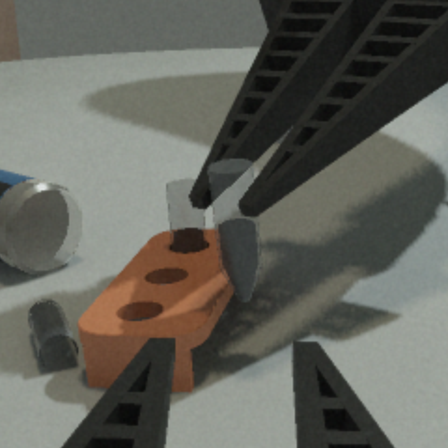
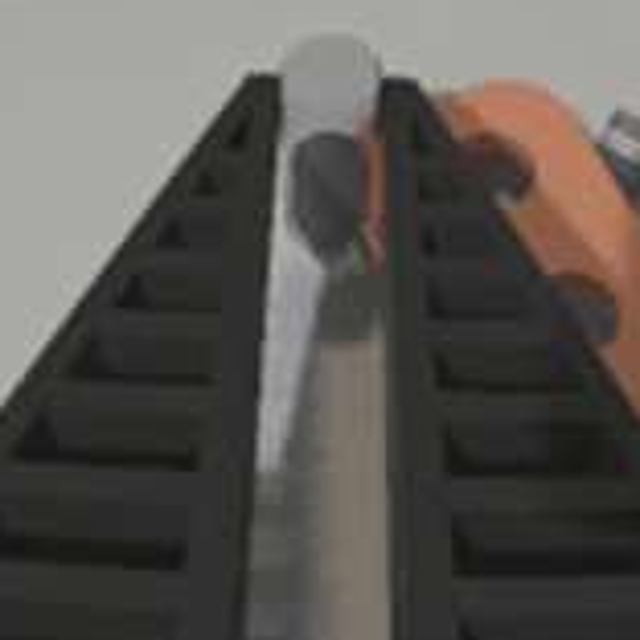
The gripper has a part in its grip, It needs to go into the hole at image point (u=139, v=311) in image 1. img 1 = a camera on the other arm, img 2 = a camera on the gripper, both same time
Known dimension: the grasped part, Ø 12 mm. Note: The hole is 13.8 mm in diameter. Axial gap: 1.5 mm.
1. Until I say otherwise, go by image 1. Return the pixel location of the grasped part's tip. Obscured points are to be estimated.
(244, 299)

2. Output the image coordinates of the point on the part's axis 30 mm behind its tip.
(234, 200)

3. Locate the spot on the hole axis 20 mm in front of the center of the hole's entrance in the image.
(132, 245)

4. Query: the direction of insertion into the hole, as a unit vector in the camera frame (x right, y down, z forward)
[0.06, 0.87, 0.48]

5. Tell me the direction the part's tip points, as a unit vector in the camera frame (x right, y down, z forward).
[0.09, 0.84, 0.54]

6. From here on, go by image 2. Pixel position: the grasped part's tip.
(328, 261)

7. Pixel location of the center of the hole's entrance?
(492, 168)

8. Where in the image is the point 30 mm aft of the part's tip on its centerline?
(330, 125)

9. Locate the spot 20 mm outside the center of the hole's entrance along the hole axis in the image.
(509, 88)

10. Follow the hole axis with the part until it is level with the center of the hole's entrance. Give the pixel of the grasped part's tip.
(328, 266)

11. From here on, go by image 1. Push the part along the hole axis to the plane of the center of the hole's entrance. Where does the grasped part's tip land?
(244, 304)

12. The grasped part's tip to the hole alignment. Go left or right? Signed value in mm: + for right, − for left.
-30

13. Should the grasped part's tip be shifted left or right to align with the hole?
left

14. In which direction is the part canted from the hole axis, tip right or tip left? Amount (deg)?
right, 2°

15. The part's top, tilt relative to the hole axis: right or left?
left

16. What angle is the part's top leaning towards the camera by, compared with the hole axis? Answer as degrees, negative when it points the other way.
3

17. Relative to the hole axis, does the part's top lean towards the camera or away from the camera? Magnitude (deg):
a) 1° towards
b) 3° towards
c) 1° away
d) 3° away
b

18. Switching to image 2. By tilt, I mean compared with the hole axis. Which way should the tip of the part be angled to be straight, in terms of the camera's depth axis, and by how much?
Away from the camera, 4°

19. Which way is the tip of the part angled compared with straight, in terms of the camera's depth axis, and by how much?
Toward the camera, 4°
